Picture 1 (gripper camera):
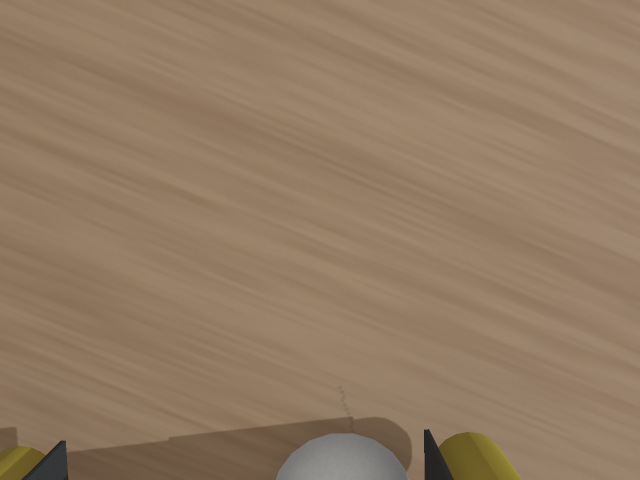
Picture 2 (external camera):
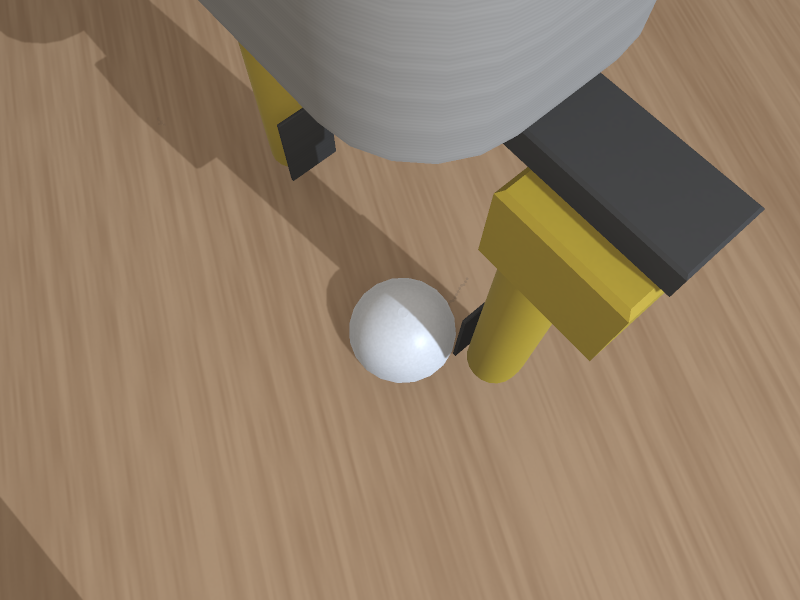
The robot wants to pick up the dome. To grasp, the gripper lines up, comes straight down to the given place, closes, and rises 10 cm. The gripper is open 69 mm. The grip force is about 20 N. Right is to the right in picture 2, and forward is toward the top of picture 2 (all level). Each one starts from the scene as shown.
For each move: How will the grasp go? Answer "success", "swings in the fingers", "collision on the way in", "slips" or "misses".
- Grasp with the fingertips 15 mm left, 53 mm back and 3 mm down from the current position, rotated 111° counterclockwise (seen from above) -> collision on the way in
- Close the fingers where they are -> slips
